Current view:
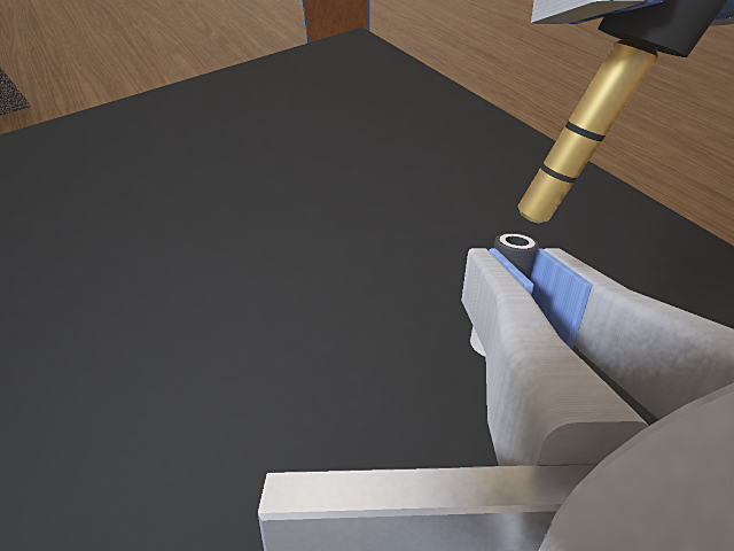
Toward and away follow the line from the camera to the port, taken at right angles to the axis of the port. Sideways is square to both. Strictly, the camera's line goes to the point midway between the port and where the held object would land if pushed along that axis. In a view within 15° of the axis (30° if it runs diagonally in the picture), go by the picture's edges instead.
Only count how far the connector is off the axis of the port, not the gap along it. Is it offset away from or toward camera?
Toward
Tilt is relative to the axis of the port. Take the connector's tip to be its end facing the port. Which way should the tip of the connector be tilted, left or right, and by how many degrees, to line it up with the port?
Right, 17 degrees
